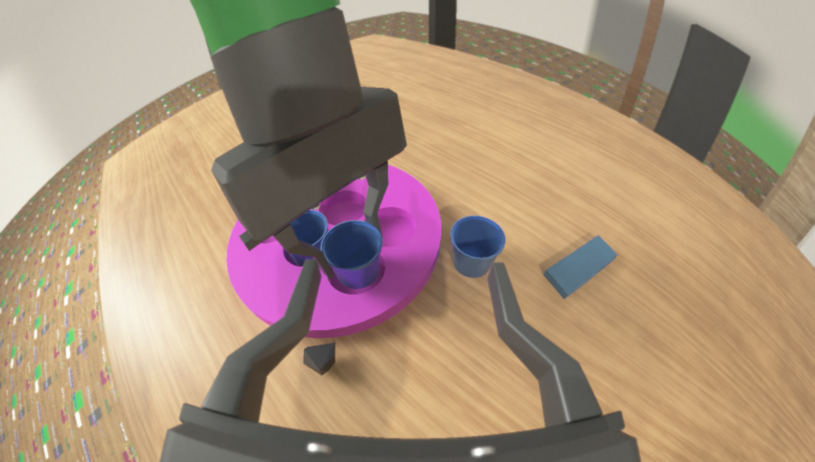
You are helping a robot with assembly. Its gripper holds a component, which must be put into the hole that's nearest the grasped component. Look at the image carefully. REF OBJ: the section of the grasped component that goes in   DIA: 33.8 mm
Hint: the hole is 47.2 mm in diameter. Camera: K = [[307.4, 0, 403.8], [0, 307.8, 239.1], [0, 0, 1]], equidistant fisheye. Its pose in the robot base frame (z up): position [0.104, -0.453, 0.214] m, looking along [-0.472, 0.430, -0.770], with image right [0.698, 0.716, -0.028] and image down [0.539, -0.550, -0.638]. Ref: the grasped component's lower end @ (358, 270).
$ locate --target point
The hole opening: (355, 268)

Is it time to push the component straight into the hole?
Yes. It's lined up and straight, so guide it straight in.
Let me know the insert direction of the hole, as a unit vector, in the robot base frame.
[0.00, 0.00, -1.00]
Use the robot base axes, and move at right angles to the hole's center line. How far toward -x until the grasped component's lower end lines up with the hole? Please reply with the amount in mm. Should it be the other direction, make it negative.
3
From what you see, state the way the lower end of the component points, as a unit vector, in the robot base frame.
[0.00, 0.00, -1.00]
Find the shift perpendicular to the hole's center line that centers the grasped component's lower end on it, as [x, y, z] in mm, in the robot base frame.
[-3.4, -0.1, 0.0]
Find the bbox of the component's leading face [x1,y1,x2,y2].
[337, 253, 379, 288]
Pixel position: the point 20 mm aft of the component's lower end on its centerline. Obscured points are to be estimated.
(354, 255)
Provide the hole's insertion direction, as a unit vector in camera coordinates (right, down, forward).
[0.03, 0.64, 0.77]
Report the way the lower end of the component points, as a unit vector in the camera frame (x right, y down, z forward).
[0.03, 0.64, 0.77]
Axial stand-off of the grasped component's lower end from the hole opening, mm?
1 mm
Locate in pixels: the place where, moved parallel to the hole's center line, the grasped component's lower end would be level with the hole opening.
(358, 271)
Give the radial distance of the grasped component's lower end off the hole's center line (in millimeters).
3
